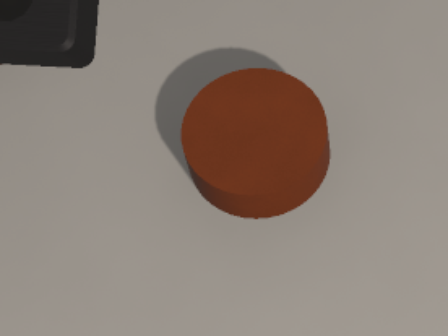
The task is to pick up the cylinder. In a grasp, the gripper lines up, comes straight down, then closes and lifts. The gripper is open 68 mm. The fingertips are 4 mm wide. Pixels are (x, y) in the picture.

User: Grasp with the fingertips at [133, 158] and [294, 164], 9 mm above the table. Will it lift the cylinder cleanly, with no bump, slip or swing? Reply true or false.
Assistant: false
